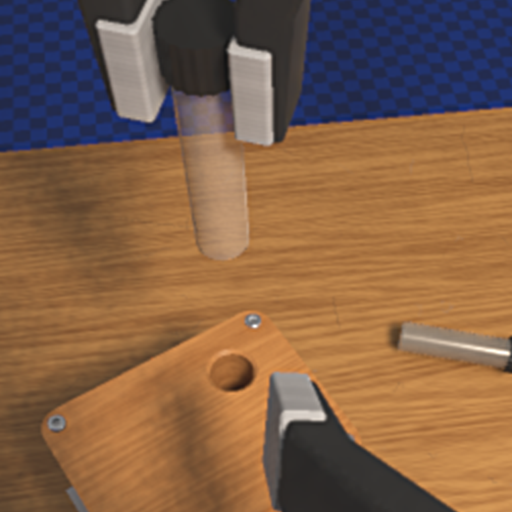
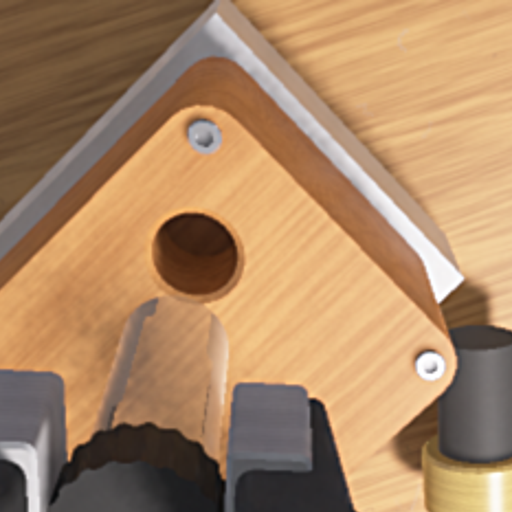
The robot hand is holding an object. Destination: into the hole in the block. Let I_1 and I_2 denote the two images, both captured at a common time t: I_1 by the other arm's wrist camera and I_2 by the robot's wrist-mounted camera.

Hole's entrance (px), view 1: (231, 370)
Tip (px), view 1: (222, 241)
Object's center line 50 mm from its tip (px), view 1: (202, 65)
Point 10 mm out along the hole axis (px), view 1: (229, 352)
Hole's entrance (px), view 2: (194, 256)
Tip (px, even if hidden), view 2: (176, 343)
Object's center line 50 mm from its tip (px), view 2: (144, 501)
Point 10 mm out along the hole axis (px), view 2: (191, 272)
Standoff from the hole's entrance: 55.8 mm
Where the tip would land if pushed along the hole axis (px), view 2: (197, 236)
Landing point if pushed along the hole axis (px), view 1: (236, 362)
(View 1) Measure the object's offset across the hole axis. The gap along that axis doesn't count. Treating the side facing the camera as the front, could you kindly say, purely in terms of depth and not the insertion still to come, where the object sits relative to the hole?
Behind it
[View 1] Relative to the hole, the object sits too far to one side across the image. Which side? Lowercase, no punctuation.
right
